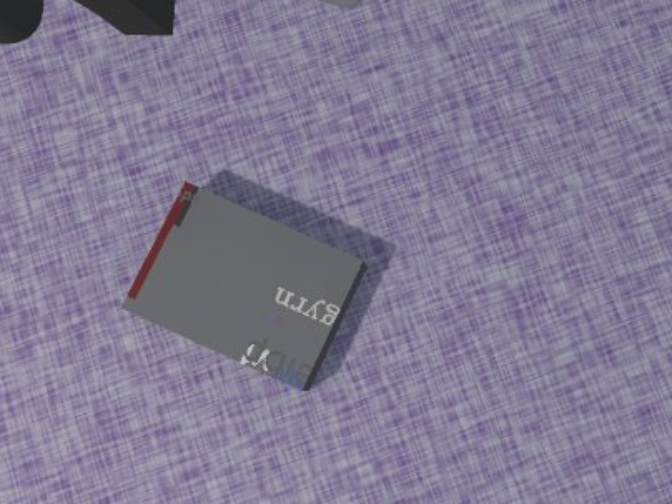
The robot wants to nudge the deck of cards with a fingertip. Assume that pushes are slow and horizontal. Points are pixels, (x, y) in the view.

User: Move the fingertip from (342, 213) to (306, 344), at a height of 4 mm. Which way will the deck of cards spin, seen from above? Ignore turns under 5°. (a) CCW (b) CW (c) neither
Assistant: b
